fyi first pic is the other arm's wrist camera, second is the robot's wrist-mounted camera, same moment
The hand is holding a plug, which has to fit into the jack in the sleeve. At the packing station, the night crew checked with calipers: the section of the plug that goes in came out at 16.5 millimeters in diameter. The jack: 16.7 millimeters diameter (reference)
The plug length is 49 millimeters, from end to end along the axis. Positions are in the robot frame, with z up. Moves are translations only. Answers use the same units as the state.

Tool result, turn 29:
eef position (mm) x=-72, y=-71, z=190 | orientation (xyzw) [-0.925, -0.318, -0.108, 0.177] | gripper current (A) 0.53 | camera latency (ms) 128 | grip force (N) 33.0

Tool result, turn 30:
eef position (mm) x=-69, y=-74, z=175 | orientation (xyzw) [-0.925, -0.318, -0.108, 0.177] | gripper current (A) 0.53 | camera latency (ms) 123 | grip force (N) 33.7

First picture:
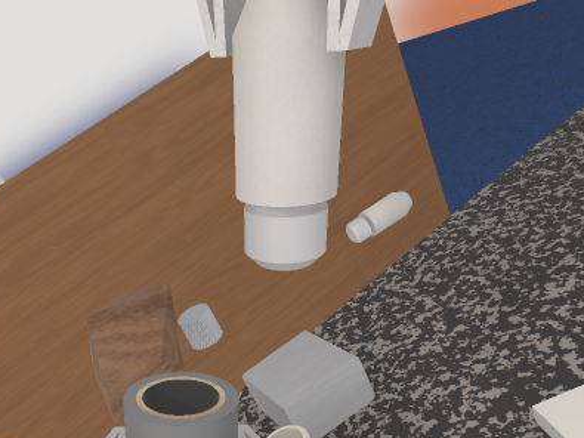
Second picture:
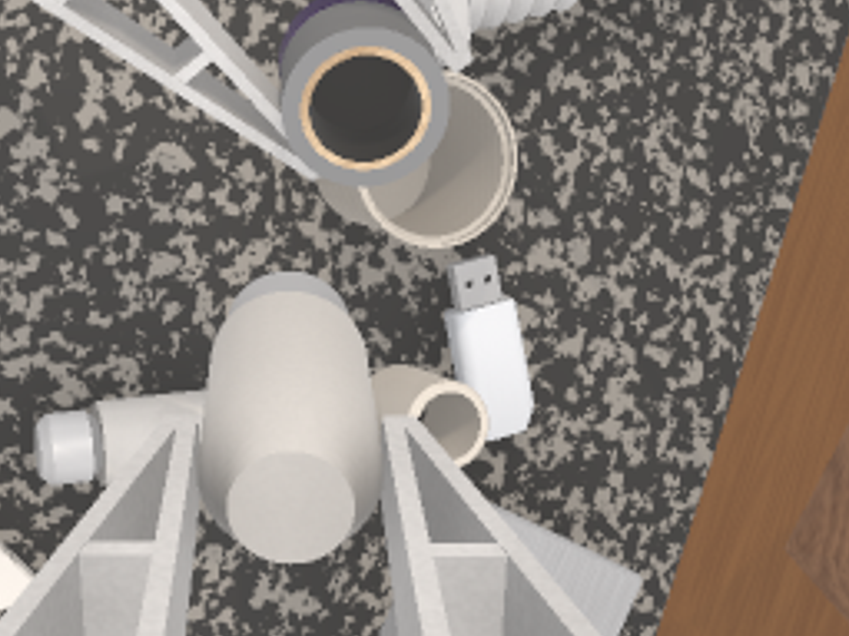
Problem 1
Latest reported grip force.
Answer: 33.7 N

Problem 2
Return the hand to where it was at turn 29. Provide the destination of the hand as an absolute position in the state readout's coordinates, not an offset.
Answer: x=-72, y=-71, z=190

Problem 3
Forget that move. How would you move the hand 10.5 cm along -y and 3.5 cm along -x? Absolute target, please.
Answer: x=-104, y=-179, z=175
